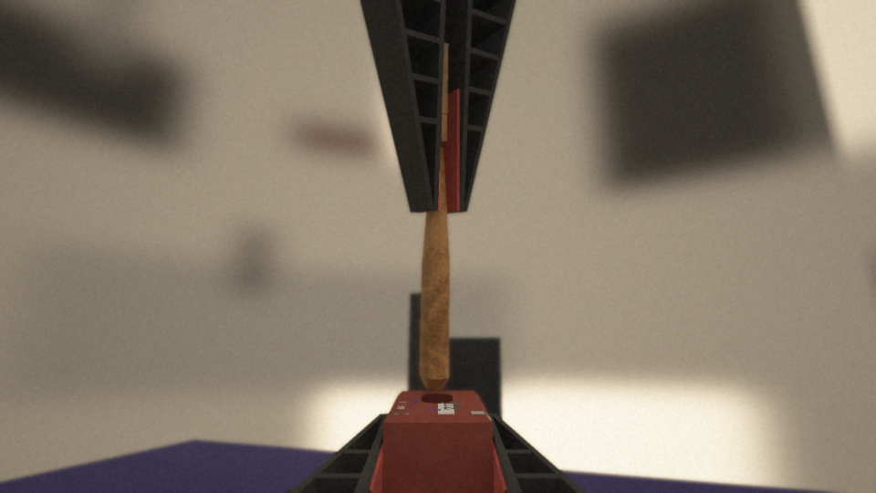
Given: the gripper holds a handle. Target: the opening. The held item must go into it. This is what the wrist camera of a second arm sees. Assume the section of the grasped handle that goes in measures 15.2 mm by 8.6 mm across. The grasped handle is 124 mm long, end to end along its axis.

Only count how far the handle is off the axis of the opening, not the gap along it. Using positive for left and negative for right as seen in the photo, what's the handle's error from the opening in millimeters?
+1.2 mm
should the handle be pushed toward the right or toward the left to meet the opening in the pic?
toward the right
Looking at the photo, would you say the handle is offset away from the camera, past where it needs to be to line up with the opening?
Yes
